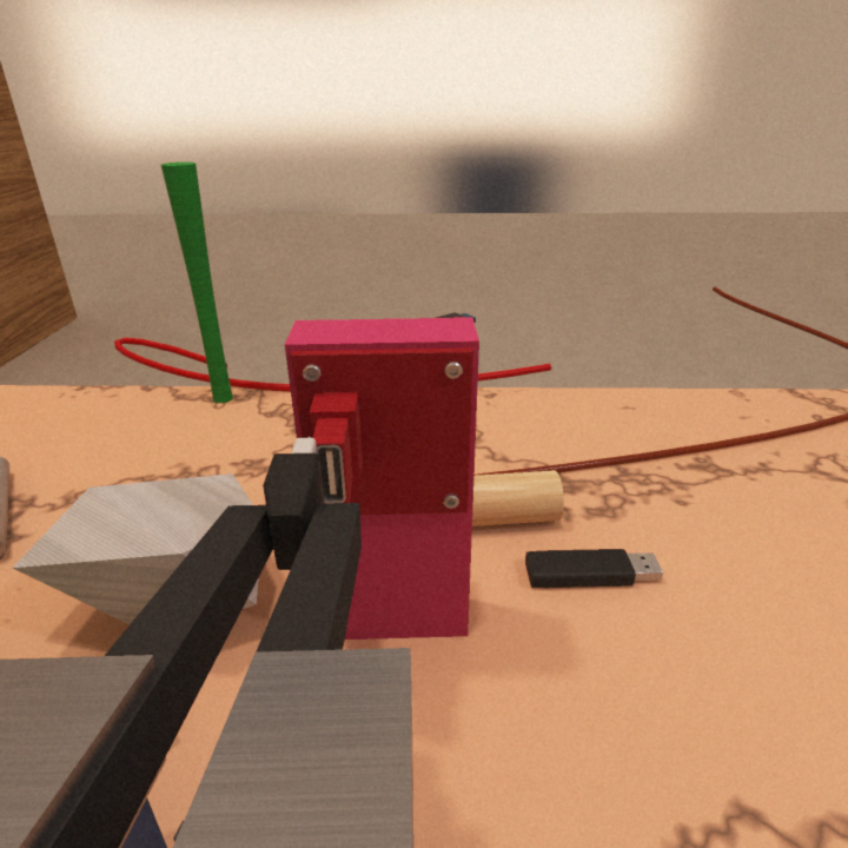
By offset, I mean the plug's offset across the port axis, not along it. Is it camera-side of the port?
Yes.
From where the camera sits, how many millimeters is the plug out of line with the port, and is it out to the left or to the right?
6.0 mm, to the left
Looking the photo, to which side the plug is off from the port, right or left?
Left
